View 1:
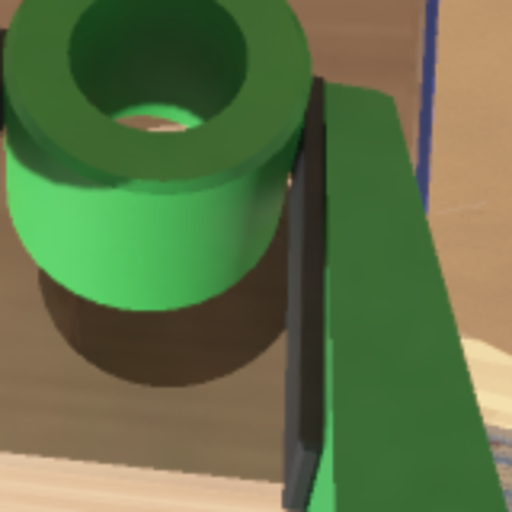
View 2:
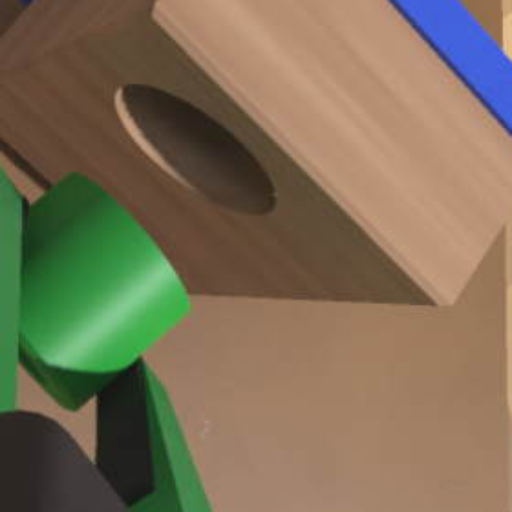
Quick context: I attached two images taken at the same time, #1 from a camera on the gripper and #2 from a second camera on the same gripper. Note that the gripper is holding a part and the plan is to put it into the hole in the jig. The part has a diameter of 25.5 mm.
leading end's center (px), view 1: (144, 183)
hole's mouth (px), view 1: (173, 250)
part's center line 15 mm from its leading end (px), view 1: (154, 95)
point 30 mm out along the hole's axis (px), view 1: (128, 120)
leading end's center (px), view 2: (128, 243)
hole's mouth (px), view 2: (194, 151)
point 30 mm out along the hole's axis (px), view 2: (69, 315)
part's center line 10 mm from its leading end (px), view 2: (74, 289)
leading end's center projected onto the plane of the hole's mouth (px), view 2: (196, 153)
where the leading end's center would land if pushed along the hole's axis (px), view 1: (168, 250)
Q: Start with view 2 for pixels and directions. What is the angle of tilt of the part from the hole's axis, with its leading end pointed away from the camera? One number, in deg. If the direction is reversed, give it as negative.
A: -4
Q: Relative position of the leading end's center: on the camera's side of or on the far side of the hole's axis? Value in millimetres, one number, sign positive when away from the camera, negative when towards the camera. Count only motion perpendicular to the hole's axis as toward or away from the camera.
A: 0.1
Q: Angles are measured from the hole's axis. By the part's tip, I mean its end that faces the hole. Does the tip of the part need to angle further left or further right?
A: Further left
